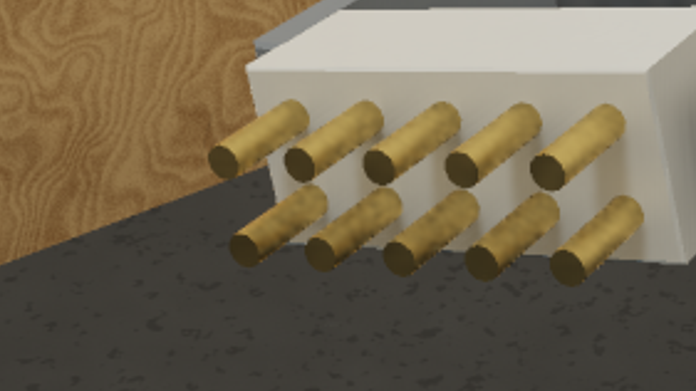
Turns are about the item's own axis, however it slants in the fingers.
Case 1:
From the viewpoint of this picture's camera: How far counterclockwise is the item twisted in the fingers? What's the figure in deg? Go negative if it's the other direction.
6
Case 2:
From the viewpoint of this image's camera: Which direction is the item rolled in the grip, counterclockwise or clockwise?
Counterclockwise
